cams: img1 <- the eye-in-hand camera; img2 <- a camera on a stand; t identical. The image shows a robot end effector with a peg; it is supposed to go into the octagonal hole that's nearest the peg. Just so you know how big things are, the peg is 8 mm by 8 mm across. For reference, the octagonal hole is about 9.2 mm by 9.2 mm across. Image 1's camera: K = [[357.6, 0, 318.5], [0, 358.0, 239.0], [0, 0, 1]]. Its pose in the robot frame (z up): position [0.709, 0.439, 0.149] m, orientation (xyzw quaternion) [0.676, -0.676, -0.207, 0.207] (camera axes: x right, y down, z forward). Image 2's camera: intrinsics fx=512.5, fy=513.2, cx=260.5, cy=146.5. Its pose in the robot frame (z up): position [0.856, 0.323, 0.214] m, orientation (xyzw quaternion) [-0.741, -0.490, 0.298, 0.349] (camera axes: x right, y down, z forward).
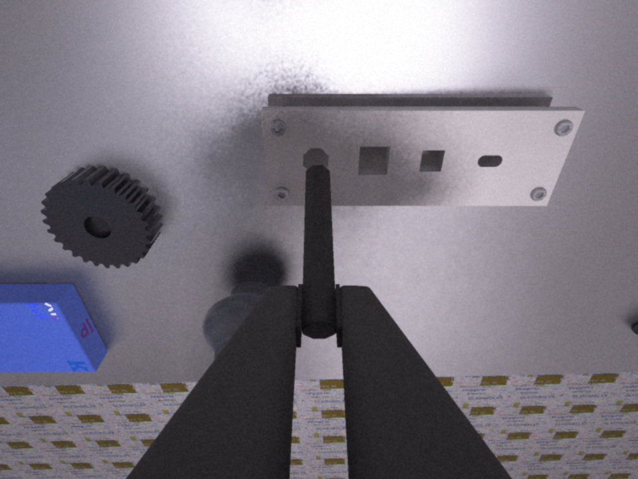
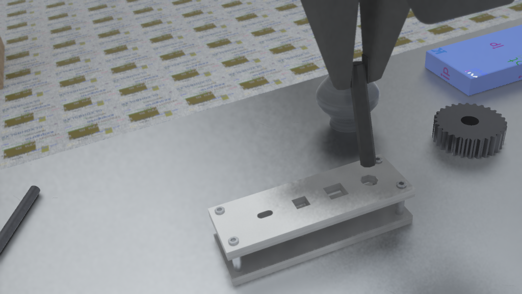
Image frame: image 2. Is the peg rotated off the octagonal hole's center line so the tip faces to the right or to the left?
right
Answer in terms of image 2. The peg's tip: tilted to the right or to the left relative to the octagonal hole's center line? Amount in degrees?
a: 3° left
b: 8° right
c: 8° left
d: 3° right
b
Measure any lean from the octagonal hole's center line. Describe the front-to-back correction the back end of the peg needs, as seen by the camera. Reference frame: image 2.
Leaning toward the camera
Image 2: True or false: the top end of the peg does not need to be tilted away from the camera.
True
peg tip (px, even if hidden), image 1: x=317, y=173
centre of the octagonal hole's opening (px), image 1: x=315, y=161
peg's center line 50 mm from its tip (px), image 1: x=318, y=303
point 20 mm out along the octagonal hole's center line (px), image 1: x=315, y=185
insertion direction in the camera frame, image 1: [0.00, -0.56, 0.83]
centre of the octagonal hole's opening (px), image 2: x=369, y=180
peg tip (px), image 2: x=368, y=164
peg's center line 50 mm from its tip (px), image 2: x=357, y=77
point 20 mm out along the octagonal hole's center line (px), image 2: x=370, y=151
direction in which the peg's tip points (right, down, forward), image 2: [0.19, 0.91, 0.37]
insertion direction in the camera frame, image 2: [0.10, 0.81, 0.58]
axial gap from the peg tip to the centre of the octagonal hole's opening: 1.13 cm
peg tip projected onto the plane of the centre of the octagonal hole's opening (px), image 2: x=368, y=180
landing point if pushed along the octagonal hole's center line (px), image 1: x=317, y=161
